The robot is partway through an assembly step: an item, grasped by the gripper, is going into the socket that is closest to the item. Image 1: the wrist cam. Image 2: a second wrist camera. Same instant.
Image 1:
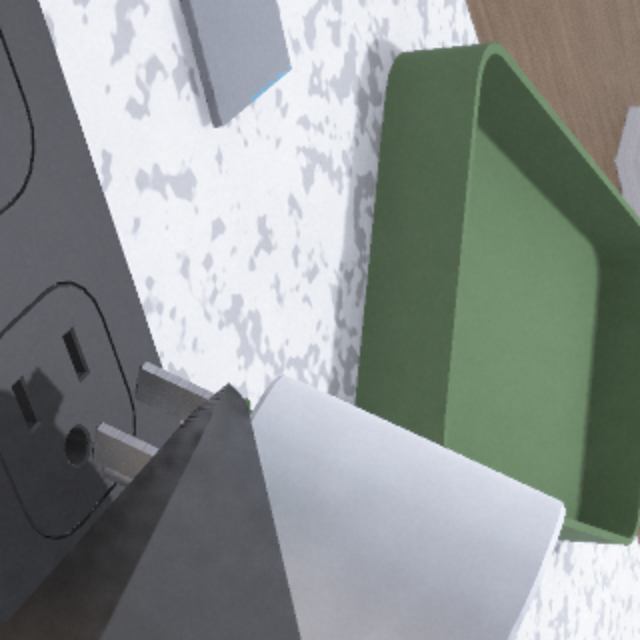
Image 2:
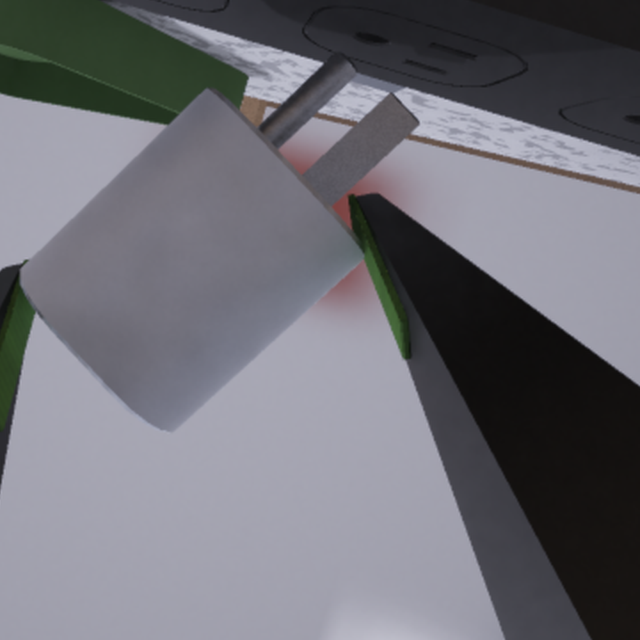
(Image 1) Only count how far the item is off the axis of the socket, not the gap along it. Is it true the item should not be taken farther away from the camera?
Yes
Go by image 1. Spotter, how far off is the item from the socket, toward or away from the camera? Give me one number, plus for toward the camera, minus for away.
-2 mm
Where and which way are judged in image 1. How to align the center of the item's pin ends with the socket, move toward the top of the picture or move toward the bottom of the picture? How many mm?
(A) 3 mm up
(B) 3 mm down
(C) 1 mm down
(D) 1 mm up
A
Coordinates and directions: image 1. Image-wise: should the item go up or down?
Up
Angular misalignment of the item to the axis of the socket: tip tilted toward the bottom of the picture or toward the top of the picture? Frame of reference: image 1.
up
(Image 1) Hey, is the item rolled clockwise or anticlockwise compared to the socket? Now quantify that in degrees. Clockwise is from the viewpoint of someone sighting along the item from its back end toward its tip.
6.3° anticlockwise
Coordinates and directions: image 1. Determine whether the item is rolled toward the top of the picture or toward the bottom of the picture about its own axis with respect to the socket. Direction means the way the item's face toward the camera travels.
down
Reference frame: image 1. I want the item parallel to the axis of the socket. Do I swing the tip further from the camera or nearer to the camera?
further
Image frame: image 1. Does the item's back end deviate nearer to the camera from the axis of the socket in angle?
no
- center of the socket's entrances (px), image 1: (64, 410)
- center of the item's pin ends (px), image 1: (112, 433)
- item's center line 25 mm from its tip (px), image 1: (278, 511)
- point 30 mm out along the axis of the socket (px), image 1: (255, 417)
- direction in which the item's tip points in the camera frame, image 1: [-0.90, -0.42, 0.08]
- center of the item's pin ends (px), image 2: (374, 89)
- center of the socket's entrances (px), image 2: (407, 50)
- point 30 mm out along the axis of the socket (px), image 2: (350, 240)
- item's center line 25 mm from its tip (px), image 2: (254, 202)
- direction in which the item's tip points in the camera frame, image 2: [0.72, -0.68, -0.10]
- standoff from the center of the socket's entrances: 7 mm
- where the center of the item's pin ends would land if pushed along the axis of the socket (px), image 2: (388, 44)
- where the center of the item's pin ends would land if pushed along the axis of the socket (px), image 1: (70, 431)
